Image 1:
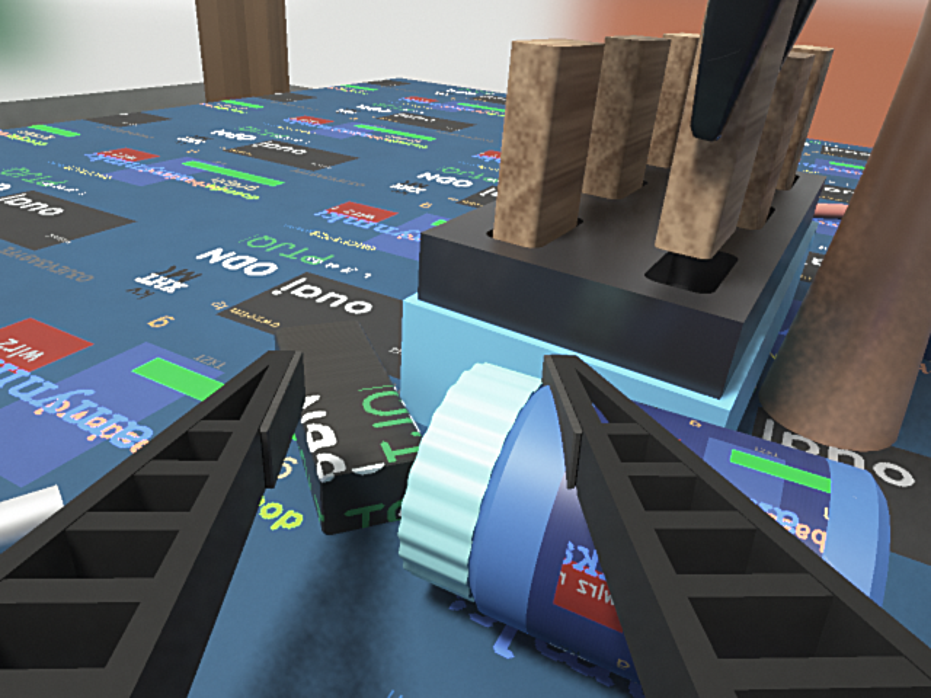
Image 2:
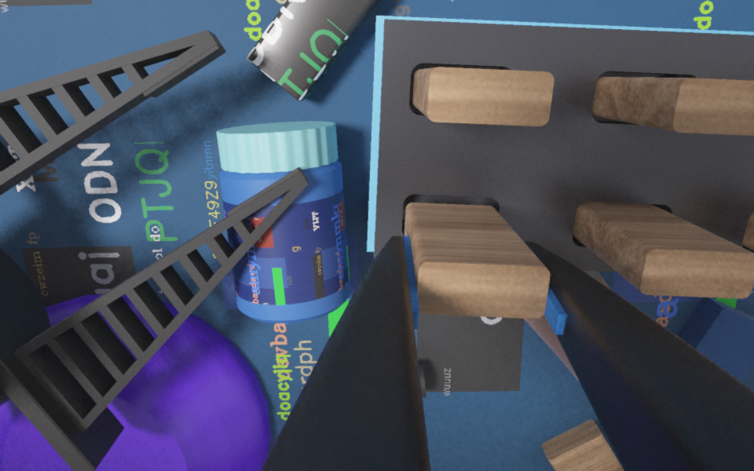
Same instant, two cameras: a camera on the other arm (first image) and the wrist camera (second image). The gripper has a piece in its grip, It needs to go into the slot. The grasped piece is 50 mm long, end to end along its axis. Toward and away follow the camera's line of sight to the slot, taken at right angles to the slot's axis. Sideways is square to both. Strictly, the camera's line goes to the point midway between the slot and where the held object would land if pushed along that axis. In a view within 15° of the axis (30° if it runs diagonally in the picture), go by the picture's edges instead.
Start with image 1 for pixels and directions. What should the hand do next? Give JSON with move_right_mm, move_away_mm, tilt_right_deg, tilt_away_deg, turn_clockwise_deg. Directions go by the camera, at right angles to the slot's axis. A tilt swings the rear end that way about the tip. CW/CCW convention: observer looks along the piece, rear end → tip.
{"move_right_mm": 0.8, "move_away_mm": 1.0, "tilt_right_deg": 0, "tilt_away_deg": 0, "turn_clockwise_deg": 0}
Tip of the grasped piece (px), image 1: [696, 237]
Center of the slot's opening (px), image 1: [693, 266]
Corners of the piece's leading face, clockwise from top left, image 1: [652, 246], [686, 217], [736, 228], [709, 260]
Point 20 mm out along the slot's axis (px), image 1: [717, 171]
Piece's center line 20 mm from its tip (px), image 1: [721, 137]
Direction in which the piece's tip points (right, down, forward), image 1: [-0.07, 0.88, 0.48]
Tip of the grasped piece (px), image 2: [449, 222]
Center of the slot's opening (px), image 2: [450, 218]
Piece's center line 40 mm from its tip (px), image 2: [473, 273]
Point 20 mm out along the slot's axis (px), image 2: [460, 238]
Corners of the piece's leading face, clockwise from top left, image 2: [406, 202], [496, 205], [492, 243], [404, 239]
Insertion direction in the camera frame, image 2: [0.01, -0.28, 0.96]
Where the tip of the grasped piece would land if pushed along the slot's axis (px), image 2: [446, 216]
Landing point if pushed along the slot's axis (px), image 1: [689, 267]
